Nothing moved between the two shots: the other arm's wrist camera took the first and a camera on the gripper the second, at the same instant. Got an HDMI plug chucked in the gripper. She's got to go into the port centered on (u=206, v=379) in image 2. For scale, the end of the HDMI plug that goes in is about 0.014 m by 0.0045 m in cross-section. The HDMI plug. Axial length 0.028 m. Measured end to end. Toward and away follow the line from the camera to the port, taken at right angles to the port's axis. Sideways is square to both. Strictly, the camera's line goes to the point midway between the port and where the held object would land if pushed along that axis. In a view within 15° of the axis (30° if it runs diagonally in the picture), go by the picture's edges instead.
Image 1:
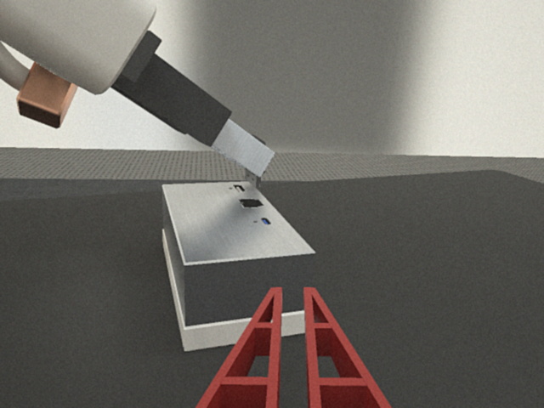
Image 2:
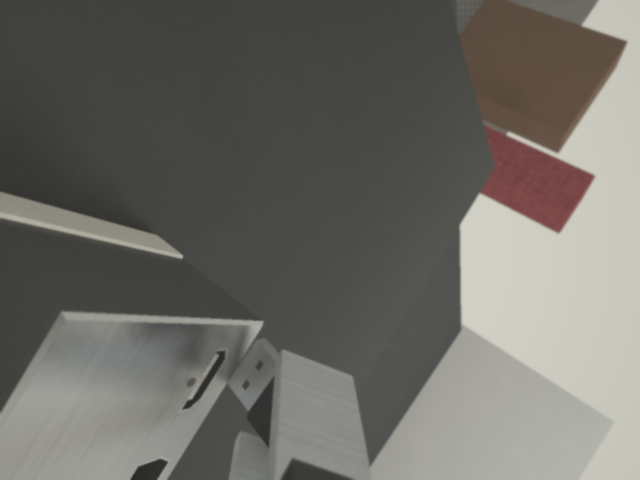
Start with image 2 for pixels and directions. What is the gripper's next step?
Tilt the HDMI plug's rear end 10° toward the top of the picture, pivoting on its tip. Turn it 14° clockwise, as seen from its rear end. Move the HDMI plug 9 mm toward the bottom of the picture and 7 mm toward the viewer. Then slide it straight in.
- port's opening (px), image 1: [239, 188]
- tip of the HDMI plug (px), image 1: [253, 182]
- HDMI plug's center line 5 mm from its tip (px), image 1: [253, 175]
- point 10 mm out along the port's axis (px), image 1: [239, 172]
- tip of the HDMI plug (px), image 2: [248, 359]
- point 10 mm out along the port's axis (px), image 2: [239, 410]
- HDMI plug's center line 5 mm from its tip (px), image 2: [261, 375]
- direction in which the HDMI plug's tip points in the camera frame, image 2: [-0.65, -0.62, 0.44]
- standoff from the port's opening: 1 mm
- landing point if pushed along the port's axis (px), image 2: [243, 355]
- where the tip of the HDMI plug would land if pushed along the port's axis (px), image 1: [253, 185]
